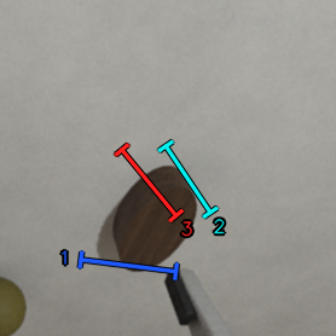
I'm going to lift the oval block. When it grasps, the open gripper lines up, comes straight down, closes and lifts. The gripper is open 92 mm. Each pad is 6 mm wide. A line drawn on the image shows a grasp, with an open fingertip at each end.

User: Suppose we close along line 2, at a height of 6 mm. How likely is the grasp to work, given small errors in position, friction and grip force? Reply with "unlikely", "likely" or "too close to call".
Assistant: unlikely
